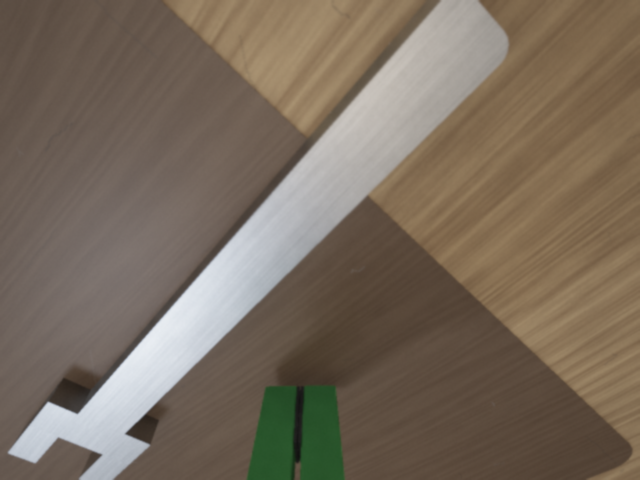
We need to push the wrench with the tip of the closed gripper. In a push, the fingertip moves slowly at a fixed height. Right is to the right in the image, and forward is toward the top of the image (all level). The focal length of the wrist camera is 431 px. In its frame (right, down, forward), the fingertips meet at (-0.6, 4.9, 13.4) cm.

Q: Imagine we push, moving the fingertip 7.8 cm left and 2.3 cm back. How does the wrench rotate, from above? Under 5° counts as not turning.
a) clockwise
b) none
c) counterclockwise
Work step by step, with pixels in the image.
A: The push goes from (301, 396) to (75, 438).
In the image, it goes mostly left.
The center of mass is at (185, 328).
The push's line passes below the center of mass.
Pushing left, below the center of mass, turns it clockwise.
Answer: a
